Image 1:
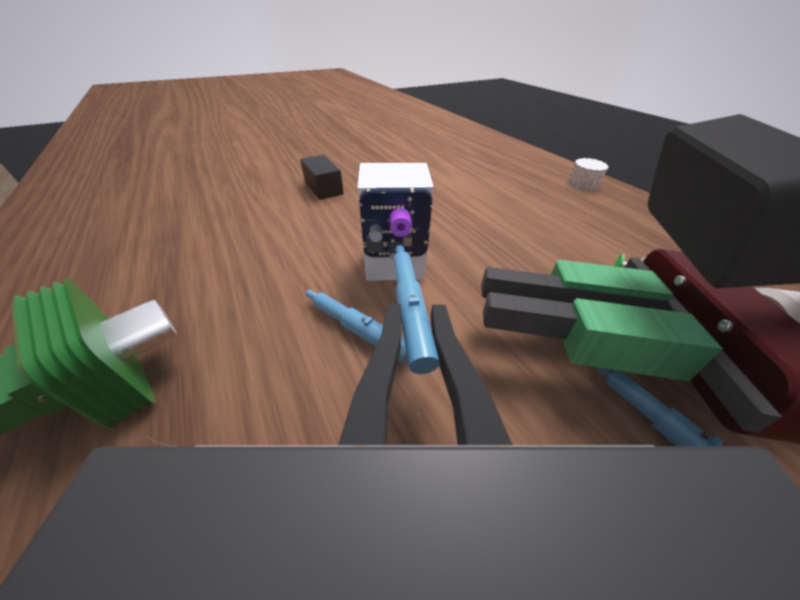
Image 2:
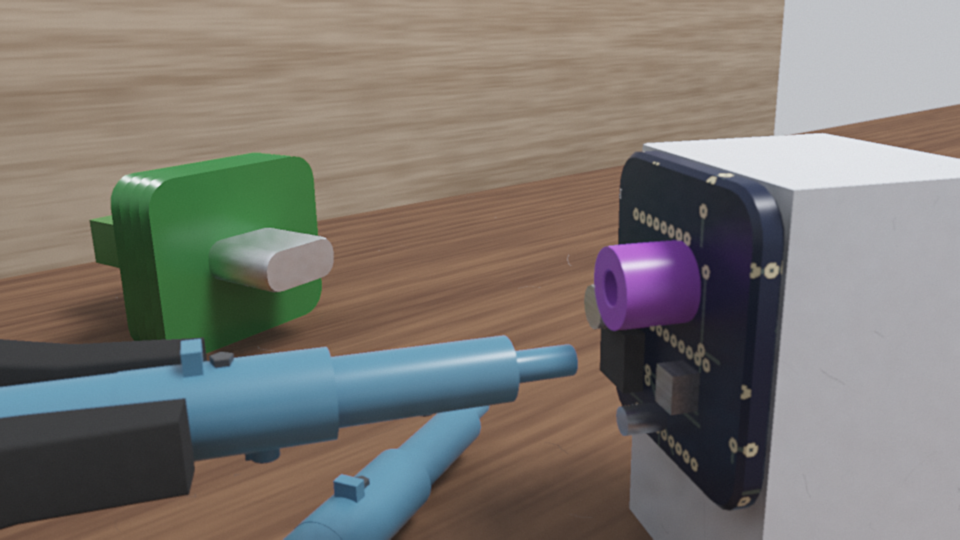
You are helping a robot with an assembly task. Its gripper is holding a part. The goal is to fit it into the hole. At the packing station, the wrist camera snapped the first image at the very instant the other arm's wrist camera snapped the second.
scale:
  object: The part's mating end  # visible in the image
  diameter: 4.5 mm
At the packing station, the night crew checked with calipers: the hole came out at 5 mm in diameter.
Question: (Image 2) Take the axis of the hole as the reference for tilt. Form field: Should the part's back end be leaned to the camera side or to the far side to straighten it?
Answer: The back end should be leaned 3.9° to the far side.
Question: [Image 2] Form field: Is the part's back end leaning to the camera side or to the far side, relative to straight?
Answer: The back end leans 3.9° to the camera side.
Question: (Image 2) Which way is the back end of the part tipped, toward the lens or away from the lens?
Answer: Toward the lens
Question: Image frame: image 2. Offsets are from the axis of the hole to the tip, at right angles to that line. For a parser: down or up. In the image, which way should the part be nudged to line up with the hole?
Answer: up
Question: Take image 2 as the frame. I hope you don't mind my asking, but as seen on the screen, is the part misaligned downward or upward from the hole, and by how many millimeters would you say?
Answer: Downward, 9 mm
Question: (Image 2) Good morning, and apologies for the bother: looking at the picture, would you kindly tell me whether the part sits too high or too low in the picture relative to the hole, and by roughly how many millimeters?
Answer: Too low, by 9 mm
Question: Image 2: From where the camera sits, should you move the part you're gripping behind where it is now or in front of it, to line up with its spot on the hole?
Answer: In front
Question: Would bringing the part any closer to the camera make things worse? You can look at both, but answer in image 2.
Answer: No
